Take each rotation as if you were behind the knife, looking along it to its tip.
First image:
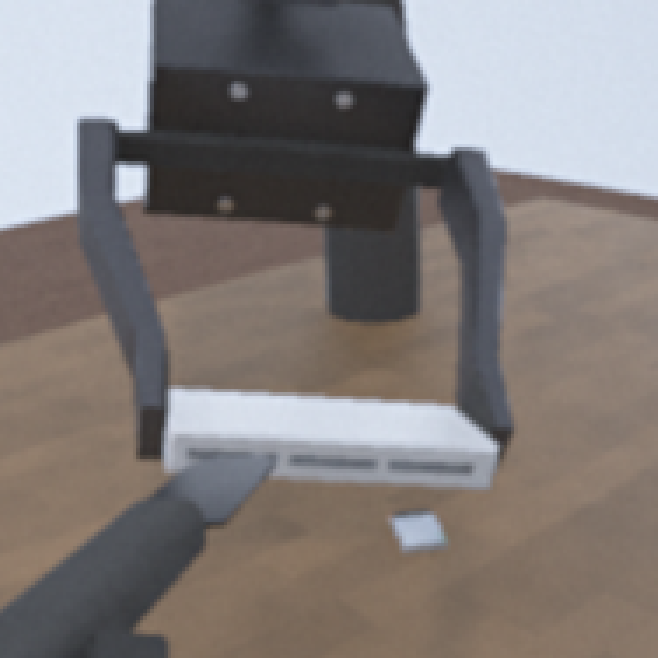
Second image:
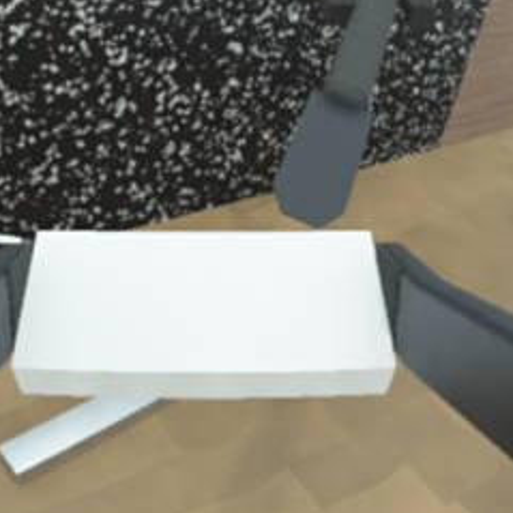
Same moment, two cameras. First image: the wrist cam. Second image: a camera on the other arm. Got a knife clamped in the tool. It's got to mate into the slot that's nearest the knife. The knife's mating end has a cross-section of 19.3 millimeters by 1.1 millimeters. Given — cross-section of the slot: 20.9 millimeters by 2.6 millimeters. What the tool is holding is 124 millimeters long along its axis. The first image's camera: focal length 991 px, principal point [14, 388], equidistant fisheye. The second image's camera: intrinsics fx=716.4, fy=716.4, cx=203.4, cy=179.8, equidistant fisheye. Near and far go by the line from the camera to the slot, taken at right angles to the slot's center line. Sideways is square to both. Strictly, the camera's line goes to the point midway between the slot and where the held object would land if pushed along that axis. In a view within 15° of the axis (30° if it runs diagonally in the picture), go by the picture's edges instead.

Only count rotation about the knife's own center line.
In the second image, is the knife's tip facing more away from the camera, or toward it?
toward

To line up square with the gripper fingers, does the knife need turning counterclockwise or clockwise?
clockwise
